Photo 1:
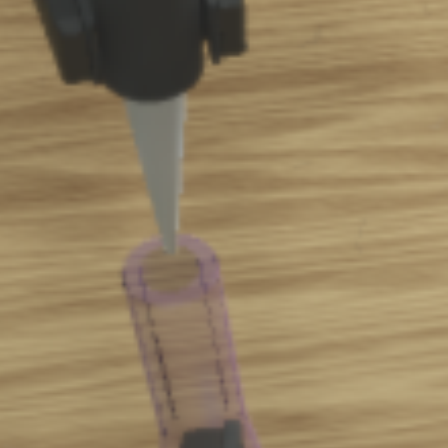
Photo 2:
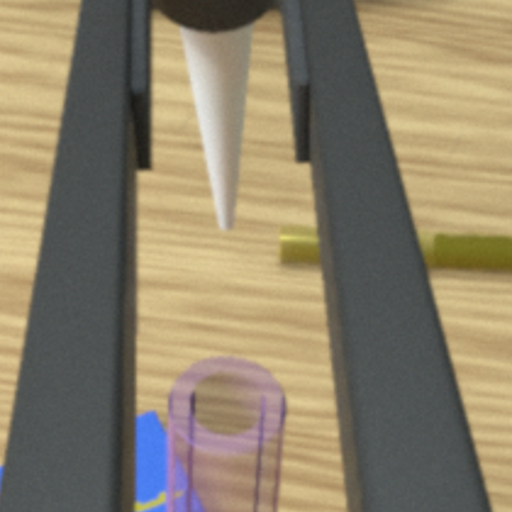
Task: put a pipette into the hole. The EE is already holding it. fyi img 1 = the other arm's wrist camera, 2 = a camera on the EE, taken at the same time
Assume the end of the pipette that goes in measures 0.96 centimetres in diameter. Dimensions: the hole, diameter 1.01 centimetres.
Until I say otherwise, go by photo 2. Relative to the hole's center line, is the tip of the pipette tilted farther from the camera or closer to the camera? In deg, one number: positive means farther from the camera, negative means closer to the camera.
-1
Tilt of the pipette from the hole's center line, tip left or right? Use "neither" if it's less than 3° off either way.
right
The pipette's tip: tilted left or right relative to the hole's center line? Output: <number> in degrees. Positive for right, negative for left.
4
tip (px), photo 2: (226, 225)
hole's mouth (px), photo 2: (227, 402)
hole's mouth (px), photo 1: (169, 268)
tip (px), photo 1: (170, 249)
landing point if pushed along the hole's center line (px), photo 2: (222, 322)
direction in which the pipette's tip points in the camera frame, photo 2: [0.05, 0.82, 0.57]
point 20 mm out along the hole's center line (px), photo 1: (151, 186)
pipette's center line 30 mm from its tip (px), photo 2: (218, 53)
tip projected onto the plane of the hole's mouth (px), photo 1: (188, 330)
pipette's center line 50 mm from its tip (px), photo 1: (145, 7)
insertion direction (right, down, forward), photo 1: [0.05, 0.57, 0.82]
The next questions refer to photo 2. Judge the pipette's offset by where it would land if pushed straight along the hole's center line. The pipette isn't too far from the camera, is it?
Yes, it is.
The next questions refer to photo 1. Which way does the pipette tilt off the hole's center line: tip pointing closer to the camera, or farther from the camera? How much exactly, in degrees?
farther, 1°
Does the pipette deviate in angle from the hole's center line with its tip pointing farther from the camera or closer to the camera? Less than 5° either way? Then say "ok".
ok
